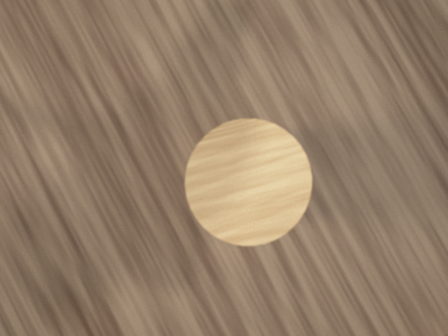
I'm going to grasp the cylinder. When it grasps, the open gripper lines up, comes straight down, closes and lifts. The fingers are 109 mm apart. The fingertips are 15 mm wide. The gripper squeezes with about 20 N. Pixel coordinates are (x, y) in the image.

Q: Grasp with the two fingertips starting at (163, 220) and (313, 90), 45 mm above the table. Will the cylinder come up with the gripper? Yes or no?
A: Yes
